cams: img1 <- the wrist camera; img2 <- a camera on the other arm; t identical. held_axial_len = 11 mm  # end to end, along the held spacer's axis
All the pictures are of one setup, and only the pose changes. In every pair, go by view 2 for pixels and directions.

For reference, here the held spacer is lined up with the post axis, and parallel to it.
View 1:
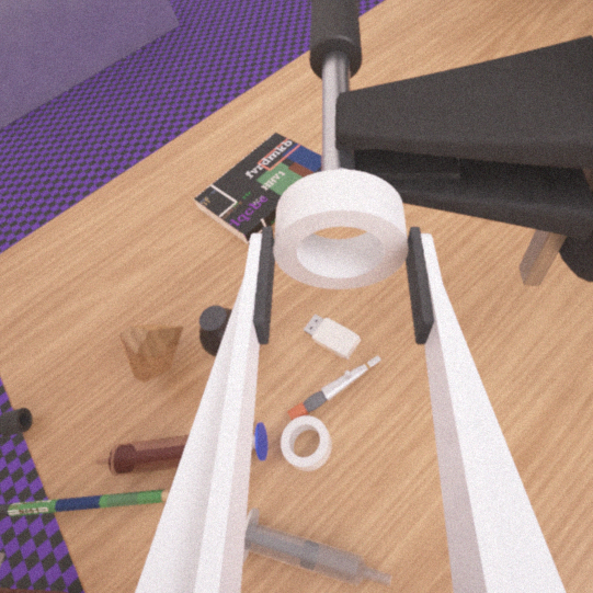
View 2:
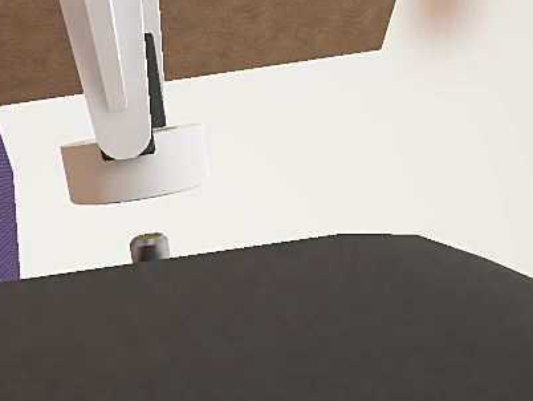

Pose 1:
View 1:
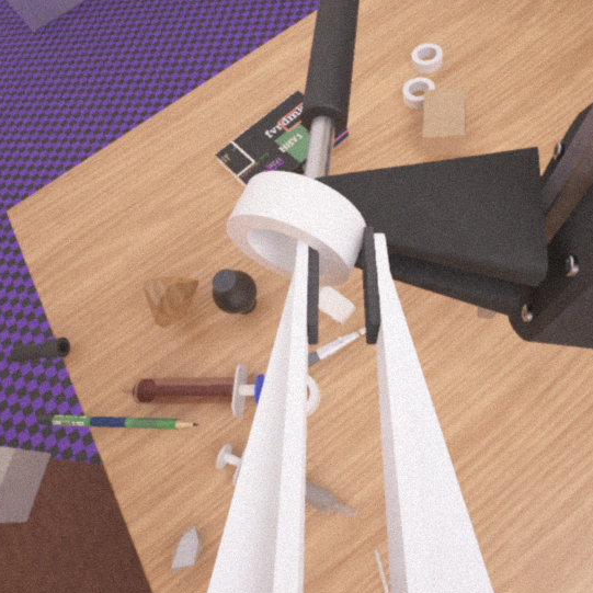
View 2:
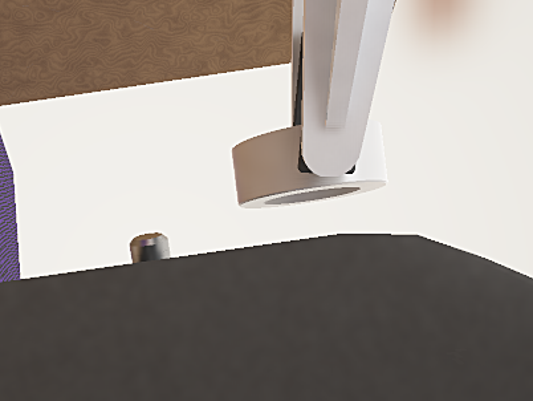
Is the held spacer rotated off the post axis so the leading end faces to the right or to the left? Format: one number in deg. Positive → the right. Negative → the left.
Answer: 0
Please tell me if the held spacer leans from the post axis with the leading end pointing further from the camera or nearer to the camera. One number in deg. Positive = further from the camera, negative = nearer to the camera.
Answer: -15
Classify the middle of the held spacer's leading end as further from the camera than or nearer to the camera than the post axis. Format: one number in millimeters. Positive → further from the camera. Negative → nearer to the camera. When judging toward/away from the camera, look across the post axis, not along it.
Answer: -2.0
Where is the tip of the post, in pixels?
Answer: [147, 236]
